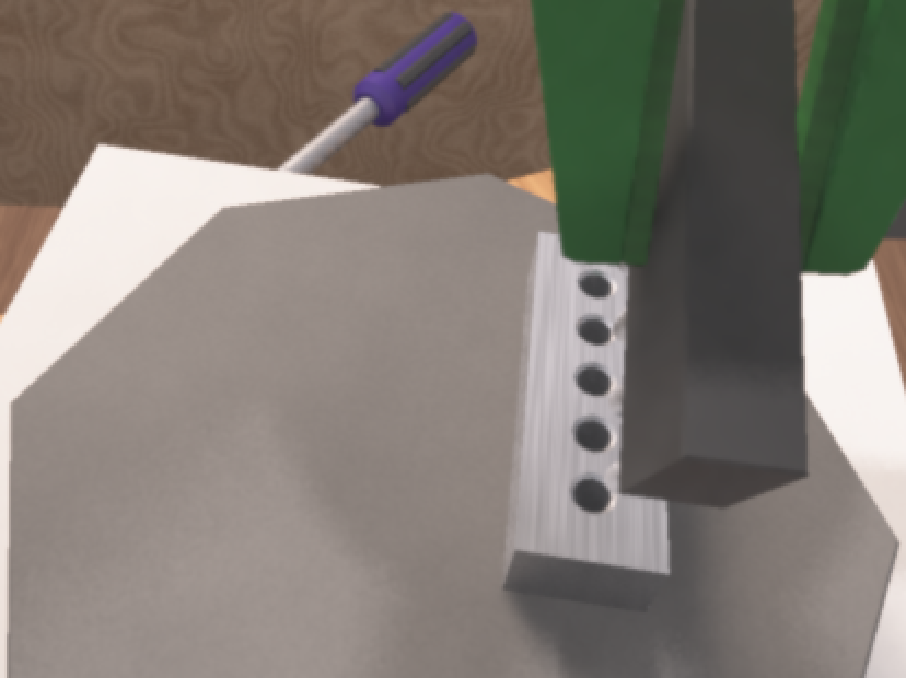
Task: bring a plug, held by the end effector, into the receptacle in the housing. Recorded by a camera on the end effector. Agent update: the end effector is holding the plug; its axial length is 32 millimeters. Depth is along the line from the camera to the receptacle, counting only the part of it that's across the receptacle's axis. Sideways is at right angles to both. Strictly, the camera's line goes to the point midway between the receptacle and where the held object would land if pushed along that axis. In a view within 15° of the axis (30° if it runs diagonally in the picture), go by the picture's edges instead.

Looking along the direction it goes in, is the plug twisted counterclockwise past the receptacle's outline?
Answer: Yes.

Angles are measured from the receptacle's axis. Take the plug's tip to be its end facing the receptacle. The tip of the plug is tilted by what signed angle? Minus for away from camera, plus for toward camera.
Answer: -19°

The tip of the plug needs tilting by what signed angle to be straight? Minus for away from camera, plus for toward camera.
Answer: +19°

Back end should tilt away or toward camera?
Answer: away

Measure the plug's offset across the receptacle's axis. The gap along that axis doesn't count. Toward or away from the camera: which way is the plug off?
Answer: Toward the camera

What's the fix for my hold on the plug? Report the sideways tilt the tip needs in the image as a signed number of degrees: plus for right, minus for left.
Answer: 9°
